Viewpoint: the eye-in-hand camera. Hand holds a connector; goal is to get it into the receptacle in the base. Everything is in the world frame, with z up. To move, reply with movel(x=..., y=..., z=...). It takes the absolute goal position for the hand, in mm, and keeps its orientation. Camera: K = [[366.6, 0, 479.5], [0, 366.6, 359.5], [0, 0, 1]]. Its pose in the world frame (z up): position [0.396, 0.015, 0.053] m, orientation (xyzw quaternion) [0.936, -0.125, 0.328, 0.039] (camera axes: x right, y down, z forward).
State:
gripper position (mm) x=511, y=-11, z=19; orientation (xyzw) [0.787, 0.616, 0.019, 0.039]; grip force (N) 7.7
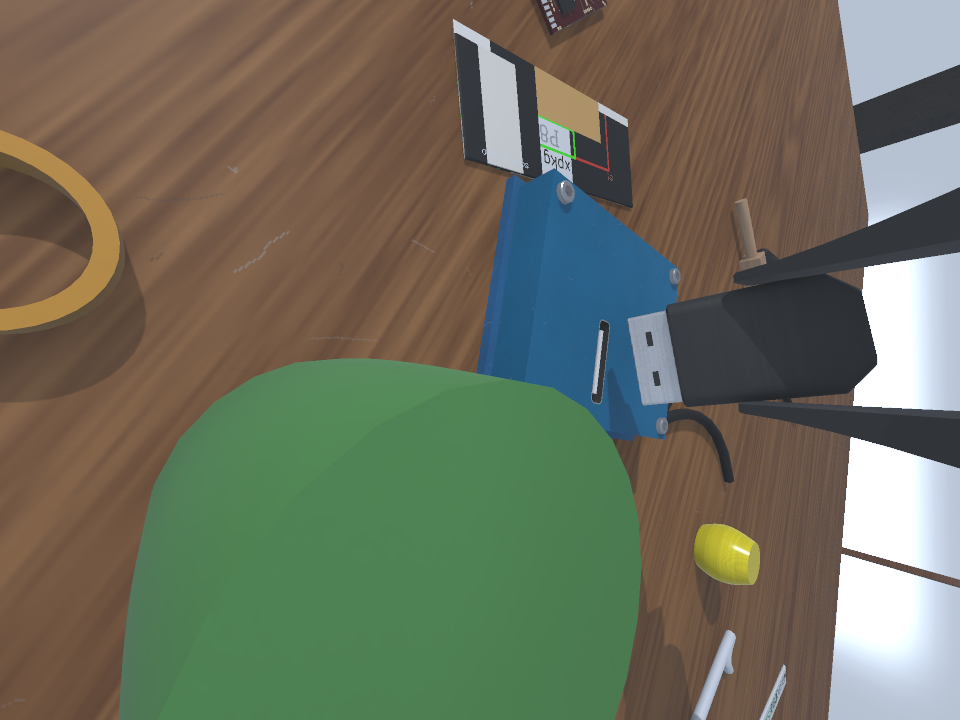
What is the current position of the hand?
x=511, y=-11, z=19
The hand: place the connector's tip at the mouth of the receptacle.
movel(x=511, y=-11, z=7)
